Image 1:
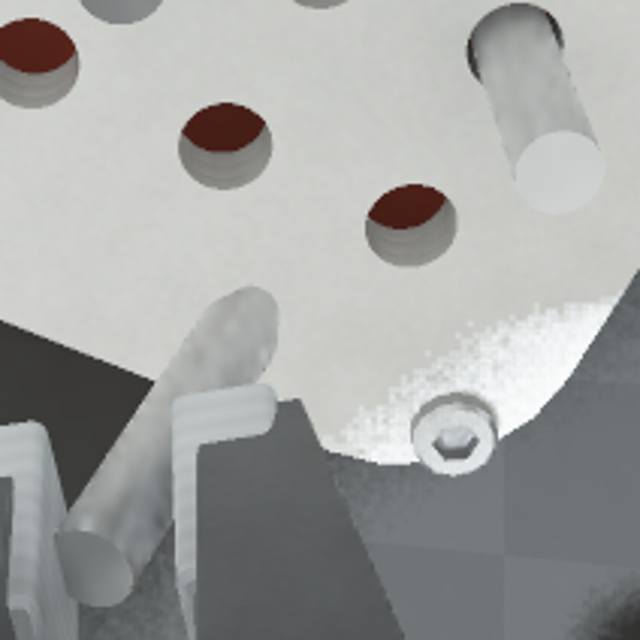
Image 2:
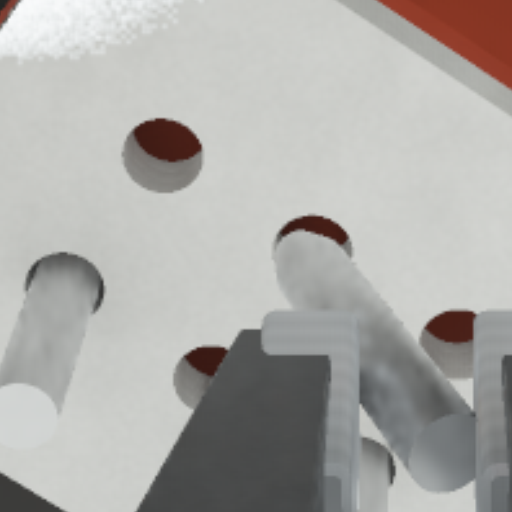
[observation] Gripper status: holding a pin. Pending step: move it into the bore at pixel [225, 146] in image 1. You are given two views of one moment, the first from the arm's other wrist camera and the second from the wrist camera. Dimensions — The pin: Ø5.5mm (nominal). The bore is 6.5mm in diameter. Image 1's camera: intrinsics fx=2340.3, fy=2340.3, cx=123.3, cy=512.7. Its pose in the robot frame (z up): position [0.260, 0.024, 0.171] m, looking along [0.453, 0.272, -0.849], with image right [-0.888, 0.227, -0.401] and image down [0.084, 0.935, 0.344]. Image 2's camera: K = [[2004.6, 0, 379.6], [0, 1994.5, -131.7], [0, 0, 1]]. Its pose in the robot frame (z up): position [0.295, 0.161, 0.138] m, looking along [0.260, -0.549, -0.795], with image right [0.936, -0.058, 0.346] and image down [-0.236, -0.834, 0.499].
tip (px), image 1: (254, 307)
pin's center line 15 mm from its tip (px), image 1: (175, 432)
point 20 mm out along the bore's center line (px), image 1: (237, 283)
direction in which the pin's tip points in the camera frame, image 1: [0.37, -0.58, 0.73]
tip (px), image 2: (297, 251)
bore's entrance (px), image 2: (312, 251)
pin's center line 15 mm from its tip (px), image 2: (368, 345)
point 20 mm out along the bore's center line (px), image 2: (299, 381)
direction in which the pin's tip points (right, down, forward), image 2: [-0.36, -0.26, 0.90]
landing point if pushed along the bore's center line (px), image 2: (305, 181)
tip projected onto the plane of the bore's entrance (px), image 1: (246, 225)
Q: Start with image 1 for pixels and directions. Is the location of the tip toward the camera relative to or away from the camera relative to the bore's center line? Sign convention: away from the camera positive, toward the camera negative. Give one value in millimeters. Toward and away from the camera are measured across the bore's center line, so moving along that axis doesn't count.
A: 6.2
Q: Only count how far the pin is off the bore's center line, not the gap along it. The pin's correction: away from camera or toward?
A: Toward the camera.
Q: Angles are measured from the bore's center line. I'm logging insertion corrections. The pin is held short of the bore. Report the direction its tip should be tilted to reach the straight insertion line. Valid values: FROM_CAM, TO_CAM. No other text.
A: FROM_CAM
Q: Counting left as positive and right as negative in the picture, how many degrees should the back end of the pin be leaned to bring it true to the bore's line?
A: -21.9°
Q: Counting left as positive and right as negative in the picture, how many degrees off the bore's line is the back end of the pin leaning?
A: 21.9°
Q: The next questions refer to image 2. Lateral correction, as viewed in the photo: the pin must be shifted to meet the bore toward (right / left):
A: Right
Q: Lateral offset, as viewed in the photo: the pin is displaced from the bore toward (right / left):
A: Left
